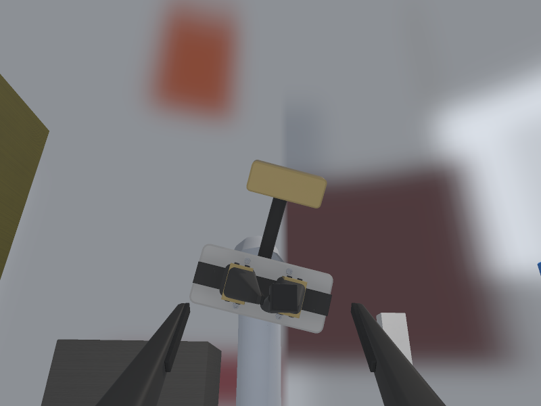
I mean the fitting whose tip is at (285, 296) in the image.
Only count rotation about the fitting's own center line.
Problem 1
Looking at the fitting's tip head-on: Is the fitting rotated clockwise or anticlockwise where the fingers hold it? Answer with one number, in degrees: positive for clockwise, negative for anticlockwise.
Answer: -11.2
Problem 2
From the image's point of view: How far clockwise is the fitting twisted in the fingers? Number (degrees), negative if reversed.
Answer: -11.2
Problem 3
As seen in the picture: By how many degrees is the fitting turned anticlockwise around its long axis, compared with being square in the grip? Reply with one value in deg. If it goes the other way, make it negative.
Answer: +11.2
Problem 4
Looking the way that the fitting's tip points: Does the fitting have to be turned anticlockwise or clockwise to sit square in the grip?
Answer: anticlockwise
